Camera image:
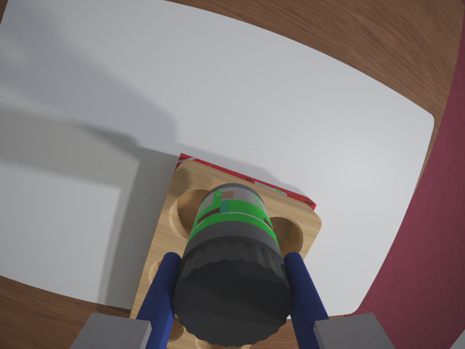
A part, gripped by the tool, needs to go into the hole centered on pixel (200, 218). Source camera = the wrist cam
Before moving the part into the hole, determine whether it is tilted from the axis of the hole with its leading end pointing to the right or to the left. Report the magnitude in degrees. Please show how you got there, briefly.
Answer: Leading end at (232, 214)
50 mm back along its center line: (232, 253)
If it were straight, that would be at (238, 254)
The difference has a component of 5.8 px to the left
At about 2.18 px/mm, that's 5.8 / 2.18 = 2.7 mm
Its rear end leans asin(2.7 / 50) = 3° that way, so its leading end points to the right
So: Right, 3 deg
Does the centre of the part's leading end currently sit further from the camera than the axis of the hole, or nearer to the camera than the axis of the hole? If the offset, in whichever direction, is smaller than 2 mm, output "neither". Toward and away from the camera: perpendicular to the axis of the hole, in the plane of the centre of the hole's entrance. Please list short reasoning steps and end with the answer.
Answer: Leading end at (232, 214), hole at (200, 218)
Gap along the axis ≈ 29.0 mm
Pushed straight in, it lands at (230, 200)
Its miss has a component of 18.6 px nearer to the camera
Scale that way ≈ 1.26 px/mm
Offset = 18.6 / 1.26 = 14.8 mm
So: Nearer
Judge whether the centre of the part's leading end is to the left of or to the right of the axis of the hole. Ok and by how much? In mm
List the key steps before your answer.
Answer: Leading end at (232, 214), hole at (200, 218)
Gap along the axis ≈ 29.0 mm
Pushed straight in, it lands at (230, 200)
Its miss has a component of 29.6 px to the right
Scale that way ≈ 1.35 px/mm
Offset = 29.6 / 1.35 = 21.9 mm
So: Right, 21.9 mm
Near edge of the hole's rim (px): (200, 189)
